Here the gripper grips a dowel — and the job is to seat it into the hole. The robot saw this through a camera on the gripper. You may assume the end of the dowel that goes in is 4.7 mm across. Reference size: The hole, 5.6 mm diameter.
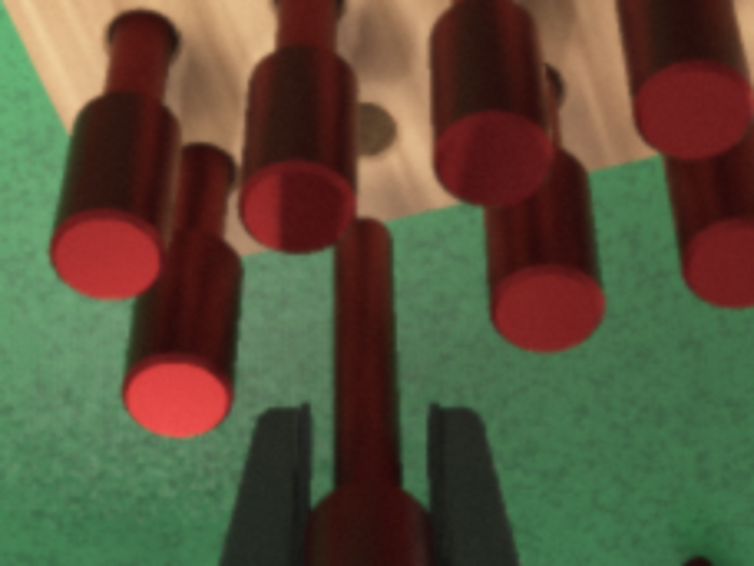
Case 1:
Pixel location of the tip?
(362, 240)

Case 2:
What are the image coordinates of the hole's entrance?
(362, 132)

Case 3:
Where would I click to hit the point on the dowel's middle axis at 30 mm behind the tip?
(367, 480)

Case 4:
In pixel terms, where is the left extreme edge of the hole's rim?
(327, 132)

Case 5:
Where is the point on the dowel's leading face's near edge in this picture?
(362, 214)

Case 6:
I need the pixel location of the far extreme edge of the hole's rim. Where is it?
(362, 160)

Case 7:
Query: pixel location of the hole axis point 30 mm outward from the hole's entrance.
(358, 399)

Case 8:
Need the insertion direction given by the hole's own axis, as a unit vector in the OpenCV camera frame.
[0.01, -0.54, 0.84]

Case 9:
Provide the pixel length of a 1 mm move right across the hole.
12.5

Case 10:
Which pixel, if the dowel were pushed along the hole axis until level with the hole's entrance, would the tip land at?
(363, 174)

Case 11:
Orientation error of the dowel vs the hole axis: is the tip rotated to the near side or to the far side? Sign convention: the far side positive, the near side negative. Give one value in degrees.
+9

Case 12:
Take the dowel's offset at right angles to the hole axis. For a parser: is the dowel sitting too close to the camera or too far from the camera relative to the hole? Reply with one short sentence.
It is too far from the camera.

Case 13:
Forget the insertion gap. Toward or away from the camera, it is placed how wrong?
Too far away from the camera

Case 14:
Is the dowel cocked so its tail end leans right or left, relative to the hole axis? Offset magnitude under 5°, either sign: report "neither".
neither

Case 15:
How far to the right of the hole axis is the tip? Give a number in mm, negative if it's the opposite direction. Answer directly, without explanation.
0
